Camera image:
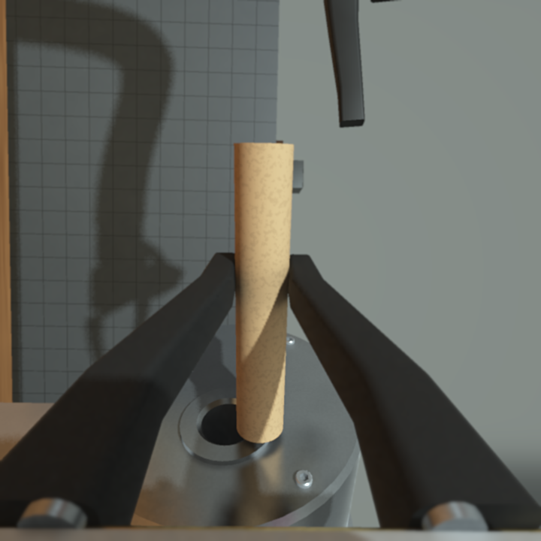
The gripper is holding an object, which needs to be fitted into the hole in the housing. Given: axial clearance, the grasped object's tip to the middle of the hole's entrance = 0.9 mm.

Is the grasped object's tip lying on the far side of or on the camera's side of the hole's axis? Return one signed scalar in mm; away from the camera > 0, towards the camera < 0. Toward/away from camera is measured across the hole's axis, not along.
-3.6

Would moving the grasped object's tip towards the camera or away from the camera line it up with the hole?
Away

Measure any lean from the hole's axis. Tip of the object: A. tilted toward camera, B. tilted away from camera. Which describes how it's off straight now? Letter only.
A

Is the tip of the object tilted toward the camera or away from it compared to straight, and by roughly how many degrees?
Toward the camera, 6°

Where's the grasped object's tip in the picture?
x=259, y=425

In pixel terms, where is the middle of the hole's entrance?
x=227, y=419

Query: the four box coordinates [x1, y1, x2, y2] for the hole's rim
[200, 400, 253, 441]

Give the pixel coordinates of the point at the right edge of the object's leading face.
x=282, y=424

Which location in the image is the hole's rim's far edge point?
x=228, y=400

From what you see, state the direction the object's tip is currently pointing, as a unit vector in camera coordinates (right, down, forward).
[-0.02, 0.95, 0.30]

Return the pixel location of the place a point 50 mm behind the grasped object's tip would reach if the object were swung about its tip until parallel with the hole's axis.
x=262, y=292

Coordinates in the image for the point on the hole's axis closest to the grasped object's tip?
x=227, y=417

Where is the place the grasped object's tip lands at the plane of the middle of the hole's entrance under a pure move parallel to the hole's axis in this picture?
x=259, y=427
